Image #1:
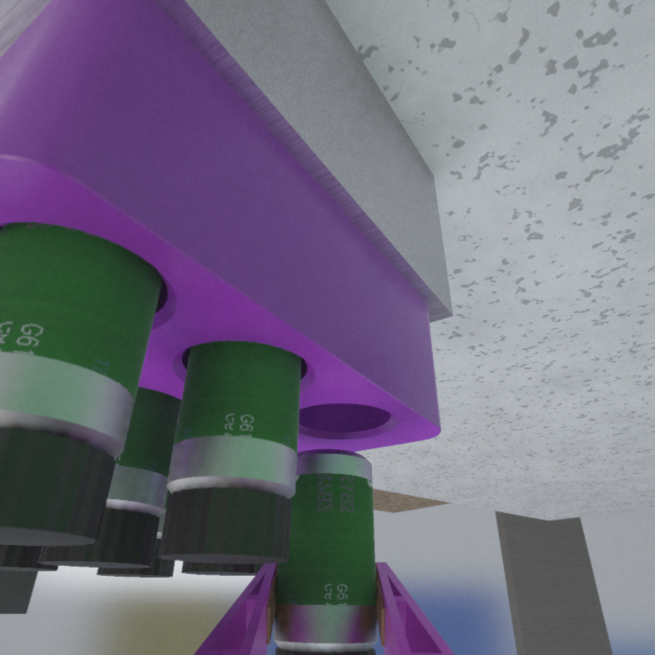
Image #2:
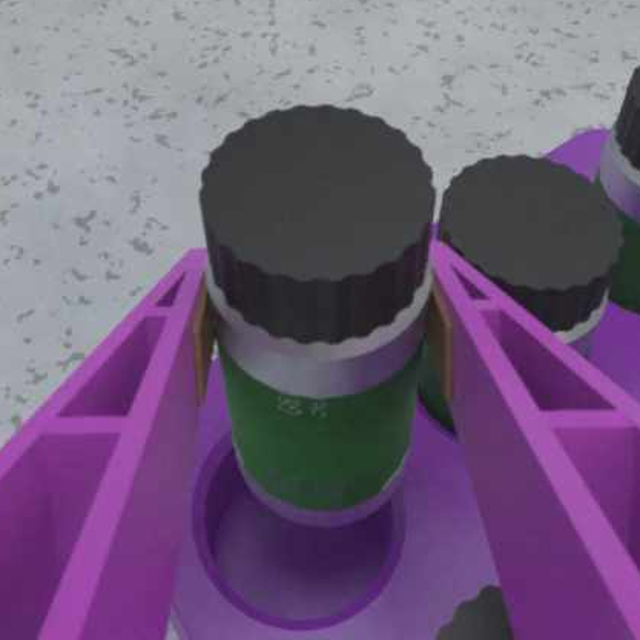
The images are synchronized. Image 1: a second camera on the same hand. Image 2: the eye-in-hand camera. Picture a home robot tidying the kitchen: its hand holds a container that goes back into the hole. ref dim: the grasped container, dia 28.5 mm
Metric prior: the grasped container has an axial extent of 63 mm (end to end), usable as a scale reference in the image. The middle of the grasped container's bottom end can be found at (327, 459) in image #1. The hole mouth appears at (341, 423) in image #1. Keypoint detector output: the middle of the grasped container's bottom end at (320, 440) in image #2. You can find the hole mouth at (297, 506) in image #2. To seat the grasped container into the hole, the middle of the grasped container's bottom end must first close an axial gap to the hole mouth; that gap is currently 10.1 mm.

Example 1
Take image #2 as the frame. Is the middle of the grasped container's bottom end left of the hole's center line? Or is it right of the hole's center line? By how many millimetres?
right, 4.3 mm
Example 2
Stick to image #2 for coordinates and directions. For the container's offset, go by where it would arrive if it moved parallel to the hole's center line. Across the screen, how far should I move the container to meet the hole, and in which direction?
4.3 mm to the left
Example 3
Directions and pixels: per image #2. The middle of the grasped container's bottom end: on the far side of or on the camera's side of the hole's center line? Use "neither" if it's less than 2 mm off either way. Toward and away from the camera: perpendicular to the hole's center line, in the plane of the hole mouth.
far side
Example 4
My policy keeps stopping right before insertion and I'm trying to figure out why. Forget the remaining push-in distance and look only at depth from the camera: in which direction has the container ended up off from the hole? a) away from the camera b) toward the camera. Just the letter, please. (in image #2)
a
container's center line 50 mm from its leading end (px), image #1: (325, 642)
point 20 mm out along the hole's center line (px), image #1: (341, 486)
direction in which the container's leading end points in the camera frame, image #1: [0.01, -0.87, 0.50]
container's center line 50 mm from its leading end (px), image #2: (317, 254)
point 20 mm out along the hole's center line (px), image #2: (293, 452)
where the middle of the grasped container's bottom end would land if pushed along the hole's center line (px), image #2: (321, 467)
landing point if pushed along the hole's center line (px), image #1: (328, 429)
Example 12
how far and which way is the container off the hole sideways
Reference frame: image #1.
4.4 mm left
